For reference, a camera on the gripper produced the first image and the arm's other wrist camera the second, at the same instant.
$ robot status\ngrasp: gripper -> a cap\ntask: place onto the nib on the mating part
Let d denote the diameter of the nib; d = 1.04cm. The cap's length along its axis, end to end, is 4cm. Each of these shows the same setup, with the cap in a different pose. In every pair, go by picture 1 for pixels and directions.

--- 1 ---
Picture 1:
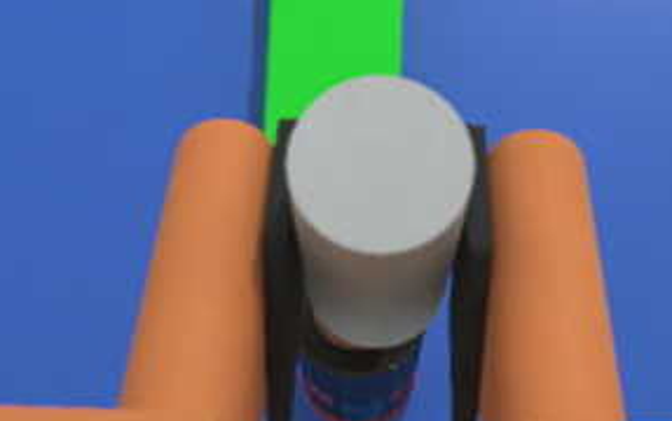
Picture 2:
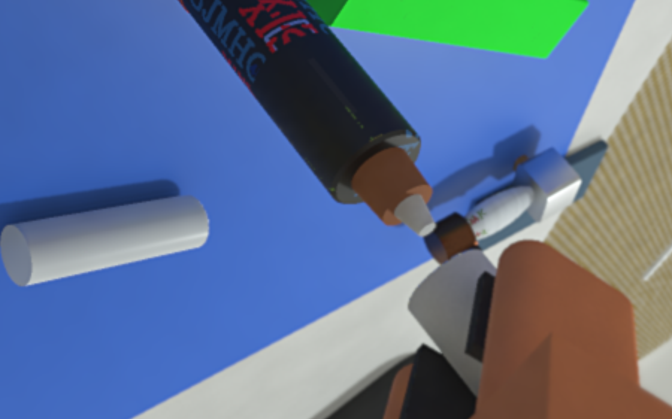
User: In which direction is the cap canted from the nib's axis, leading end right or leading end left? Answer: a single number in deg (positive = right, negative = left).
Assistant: 0

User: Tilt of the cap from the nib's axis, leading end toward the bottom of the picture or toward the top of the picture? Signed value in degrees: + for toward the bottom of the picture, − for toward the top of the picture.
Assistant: 1

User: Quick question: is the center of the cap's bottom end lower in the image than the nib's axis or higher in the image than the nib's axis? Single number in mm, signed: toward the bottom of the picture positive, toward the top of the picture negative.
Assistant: 2

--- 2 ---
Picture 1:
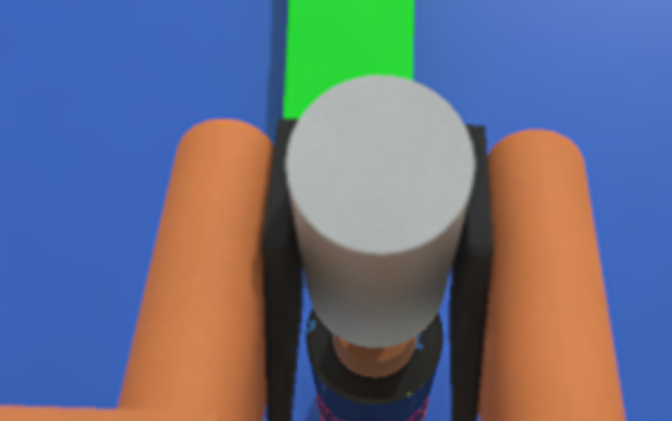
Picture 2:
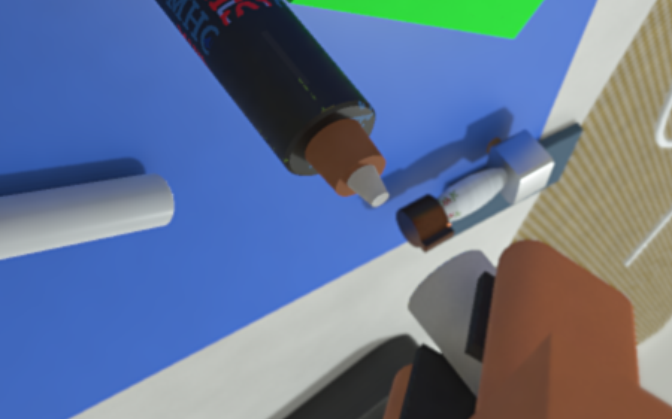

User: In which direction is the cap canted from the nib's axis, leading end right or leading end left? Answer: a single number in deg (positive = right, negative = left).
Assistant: 0

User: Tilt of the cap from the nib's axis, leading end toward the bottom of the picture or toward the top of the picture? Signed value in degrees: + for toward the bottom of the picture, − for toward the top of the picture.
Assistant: 0

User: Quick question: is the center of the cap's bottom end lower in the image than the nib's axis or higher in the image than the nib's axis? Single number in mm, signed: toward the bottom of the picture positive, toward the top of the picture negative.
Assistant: 0

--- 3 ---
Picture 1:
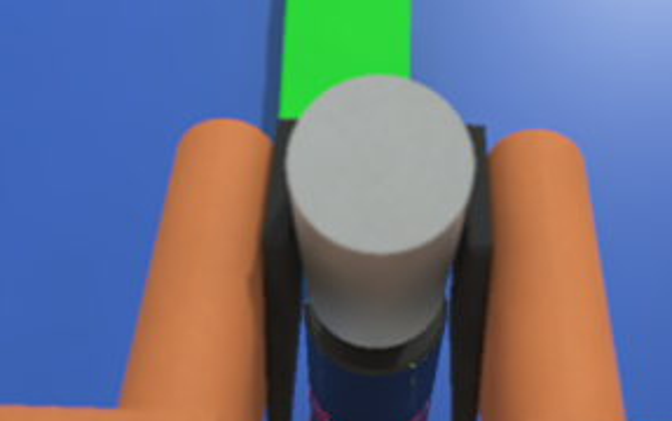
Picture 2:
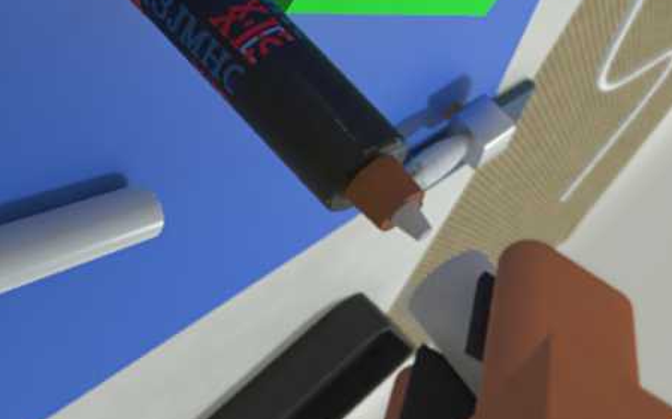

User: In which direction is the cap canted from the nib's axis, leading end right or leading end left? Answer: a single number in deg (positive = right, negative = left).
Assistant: 0

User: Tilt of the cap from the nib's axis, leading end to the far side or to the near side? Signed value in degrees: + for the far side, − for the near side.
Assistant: 9

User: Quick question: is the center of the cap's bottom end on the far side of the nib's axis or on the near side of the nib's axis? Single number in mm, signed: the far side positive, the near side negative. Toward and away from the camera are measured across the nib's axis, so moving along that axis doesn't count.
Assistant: -5

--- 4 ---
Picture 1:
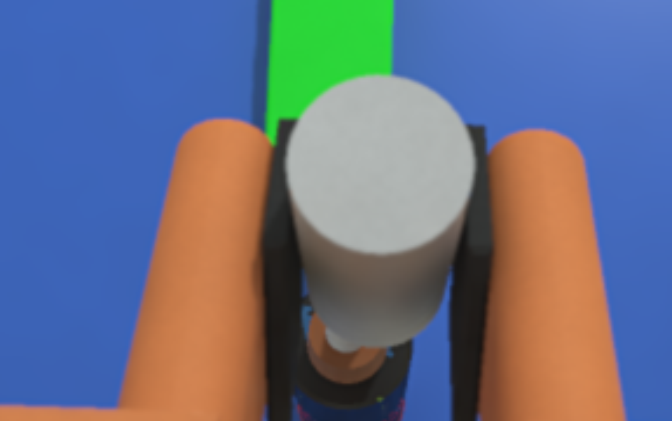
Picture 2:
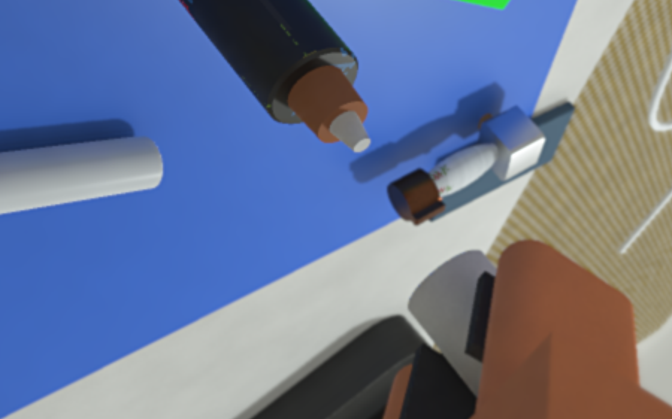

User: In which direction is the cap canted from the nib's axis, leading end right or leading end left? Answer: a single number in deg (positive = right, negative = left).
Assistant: 0

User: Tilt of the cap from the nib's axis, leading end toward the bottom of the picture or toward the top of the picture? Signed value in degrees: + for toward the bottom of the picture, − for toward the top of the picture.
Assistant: 0

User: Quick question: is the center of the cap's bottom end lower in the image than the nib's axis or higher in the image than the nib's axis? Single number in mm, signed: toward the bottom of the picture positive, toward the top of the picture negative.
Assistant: 1

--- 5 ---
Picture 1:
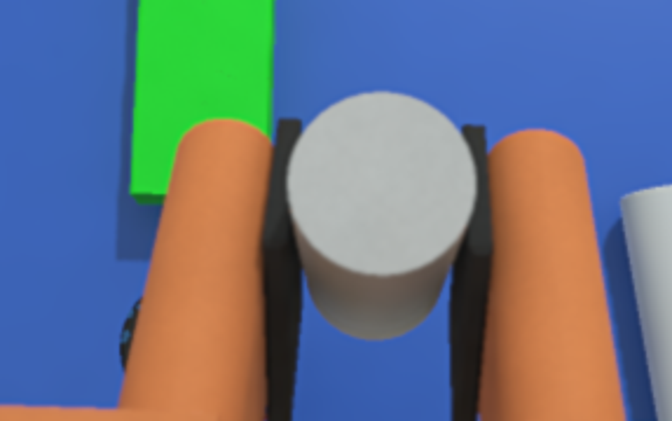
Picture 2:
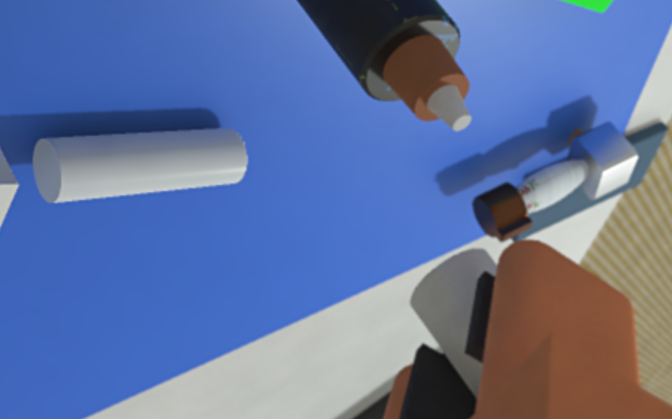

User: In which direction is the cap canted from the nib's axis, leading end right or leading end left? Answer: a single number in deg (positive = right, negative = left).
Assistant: 0

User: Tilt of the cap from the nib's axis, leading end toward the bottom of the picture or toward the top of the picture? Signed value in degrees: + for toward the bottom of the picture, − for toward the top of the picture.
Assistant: 2

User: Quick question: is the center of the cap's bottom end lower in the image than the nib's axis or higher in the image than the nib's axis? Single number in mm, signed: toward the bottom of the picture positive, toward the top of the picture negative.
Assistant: -5
